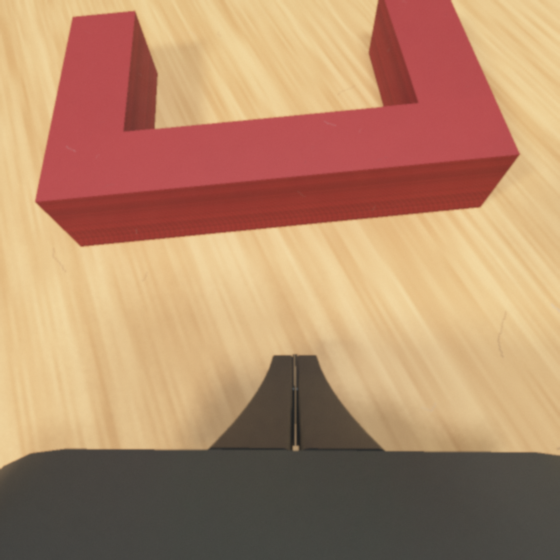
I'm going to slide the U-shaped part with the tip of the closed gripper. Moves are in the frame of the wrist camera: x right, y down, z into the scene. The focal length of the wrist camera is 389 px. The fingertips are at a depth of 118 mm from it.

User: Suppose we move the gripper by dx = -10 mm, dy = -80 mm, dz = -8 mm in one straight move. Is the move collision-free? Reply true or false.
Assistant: true
